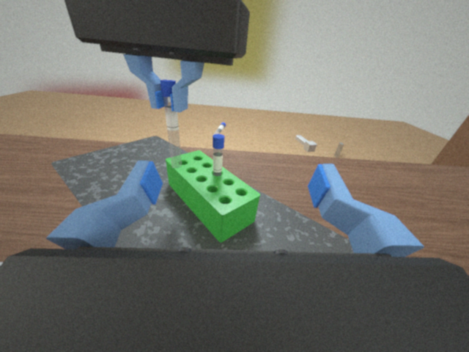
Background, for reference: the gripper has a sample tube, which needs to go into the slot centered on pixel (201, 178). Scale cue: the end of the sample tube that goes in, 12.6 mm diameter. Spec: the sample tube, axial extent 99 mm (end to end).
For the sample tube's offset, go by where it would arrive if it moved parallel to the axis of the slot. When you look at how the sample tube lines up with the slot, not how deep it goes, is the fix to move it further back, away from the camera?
No
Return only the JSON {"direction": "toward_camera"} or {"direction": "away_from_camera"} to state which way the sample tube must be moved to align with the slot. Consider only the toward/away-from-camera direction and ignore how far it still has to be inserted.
{"direction": "toward_camera"}
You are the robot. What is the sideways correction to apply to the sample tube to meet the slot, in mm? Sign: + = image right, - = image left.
+30.5 mm
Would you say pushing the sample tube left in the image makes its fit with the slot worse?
Yes
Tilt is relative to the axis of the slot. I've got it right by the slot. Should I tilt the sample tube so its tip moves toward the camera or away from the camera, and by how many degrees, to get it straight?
Tip away from the camera, 2°
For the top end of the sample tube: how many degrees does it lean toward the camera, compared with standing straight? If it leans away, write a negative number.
-2°
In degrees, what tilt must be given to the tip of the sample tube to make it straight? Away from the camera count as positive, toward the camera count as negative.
+2°
